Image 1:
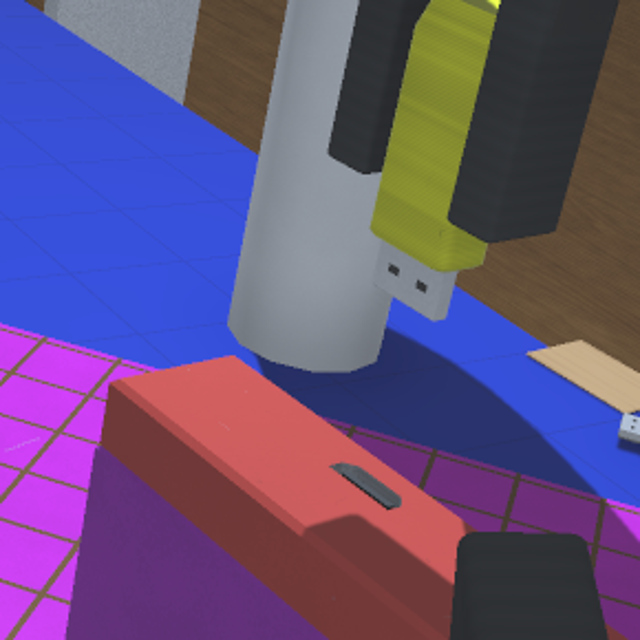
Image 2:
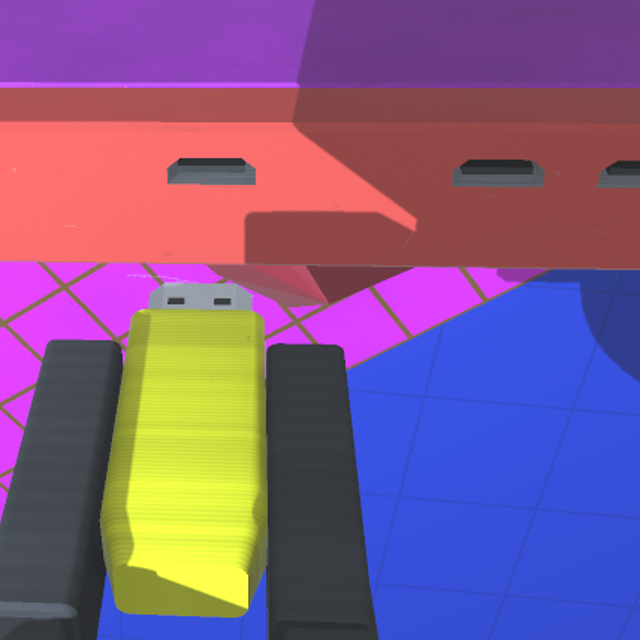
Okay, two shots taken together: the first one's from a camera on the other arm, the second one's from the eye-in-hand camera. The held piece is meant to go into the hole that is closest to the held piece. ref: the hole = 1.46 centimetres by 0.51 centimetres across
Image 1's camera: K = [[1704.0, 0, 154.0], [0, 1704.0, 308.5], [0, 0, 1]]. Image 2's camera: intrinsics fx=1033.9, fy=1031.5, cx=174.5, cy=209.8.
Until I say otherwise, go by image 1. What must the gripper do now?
It's lined up and straight, so slide it straight in.
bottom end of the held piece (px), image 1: (411, 301)
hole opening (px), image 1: (368, 484)
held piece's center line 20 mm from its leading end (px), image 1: (440, 182)
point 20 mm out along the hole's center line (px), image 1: (394, 377)
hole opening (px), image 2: (211, 171)
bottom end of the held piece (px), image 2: (200, 295)
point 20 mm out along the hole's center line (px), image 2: (206, 240)
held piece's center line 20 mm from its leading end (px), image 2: (194, 395)
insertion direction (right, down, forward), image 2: [0.07, -0.54, 0.84]
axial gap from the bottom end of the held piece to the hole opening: 33 mm
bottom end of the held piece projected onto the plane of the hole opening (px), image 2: (210, 171)
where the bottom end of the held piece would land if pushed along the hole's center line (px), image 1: (368, 483)

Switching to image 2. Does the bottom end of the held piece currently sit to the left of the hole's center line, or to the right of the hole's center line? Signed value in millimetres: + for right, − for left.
0
